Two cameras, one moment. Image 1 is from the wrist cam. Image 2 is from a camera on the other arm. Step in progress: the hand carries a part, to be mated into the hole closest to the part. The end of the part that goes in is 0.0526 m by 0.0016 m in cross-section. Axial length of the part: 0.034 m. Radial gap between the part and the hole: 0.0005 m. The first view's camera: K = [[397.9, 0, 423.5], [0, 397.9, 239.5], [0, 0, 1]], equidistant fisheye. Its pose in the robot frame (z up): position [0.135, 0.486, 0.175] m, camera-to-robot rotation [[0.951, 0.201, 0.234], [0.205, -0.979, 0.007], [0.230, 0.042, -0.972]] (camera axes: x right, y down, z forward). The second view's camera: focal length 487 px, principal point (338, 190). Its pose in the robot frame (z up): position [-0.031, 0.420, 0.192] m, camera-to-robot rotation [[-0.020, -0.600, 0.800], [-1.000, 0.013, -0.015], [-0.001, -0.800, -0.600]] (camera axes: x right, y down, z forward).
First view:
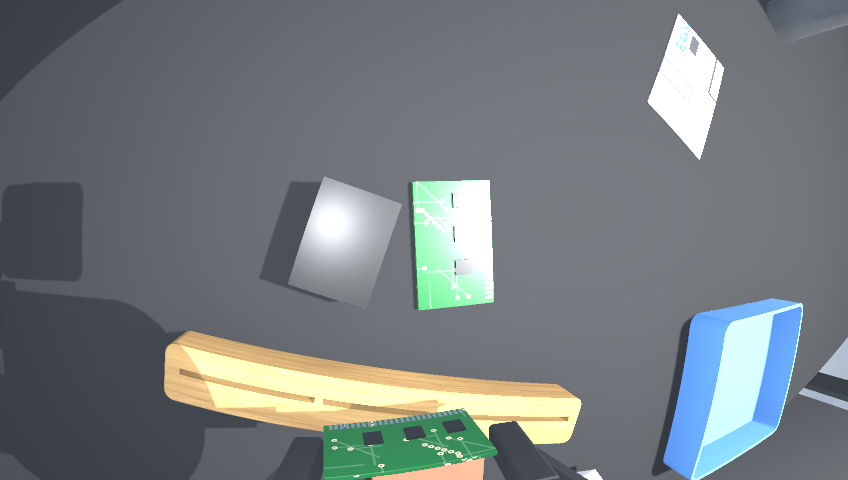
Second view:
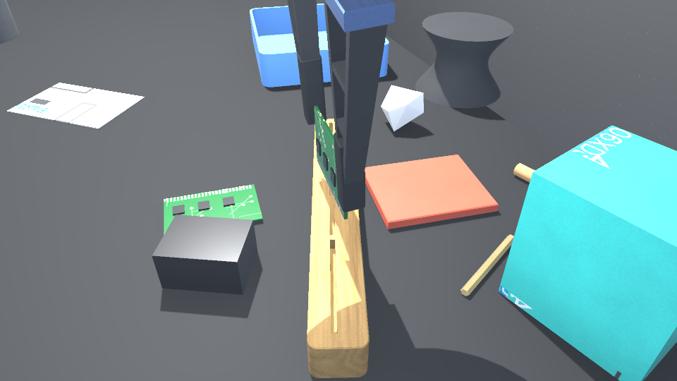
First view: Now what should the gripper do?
Twist the part 15° clockwise, as seen from its tail end. Then guide it straight in.
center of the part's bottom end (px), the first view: (395, 420)
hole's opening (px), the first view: (391, 410)
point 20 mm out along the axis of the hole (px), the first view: (400, 436)
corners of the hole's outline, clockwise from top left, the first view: (323, 398), (456, 413), (455, 419), (322, 404)
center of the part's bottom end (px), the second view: (331, 187)
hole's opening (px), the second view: (331, 200)
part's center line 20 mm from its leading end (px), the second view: (329, 154)
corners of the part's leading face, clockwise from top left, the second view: (317, 161), (319, 160), (347, 218), (343, 219)
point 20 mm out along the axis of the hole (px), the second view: (331, 169)
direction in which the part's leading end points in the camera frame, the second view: [0.02, 0.80, 0.61]
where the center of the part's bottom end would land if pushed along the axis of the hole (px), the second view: (331, 200)
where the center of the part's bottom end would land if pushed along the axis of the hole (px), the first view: (391, 409)
